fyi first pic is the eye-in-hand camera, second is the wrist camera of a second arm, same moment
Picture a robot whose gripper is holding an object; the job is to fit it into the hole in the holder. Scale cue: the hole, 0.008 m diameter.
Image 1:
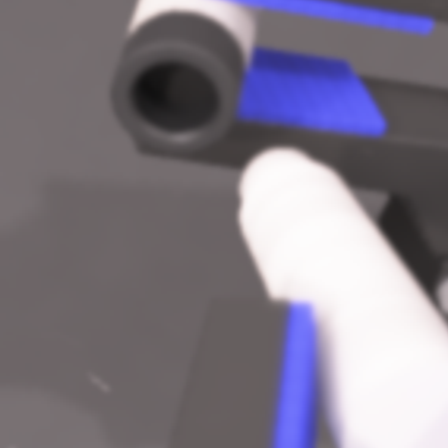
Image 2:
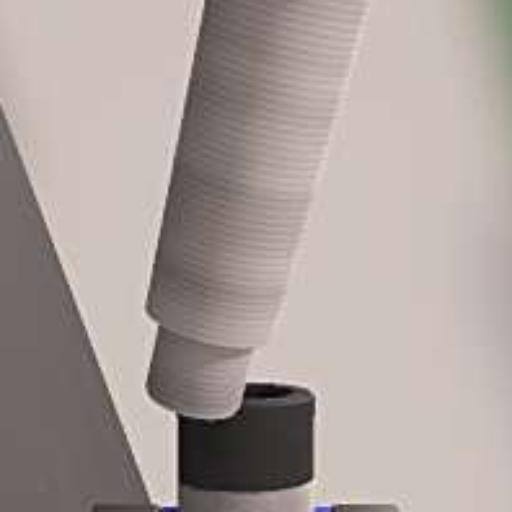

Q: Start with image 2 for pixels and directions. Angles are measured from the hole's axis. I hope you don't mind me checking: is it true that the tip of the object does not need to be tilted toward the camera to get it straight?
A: No
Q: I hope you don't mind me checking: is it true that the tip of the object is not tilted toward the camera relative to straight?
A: Yes
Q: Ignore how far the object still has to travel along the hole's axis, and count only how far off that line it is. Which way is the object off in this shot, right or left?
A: It's off to the left.
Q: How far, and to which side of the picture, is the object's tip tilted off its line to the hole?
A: 13° to the left
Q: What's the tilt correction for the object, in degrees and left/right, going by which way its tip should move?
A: 13° right
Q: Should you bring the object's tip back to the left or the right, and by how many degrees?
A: The right, 13°
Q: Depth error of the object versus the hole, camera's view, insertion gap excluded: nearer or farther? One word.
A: nearer
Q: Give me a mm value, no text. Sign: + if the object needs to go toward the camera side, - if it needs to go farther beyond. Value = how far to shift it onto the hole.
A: -12
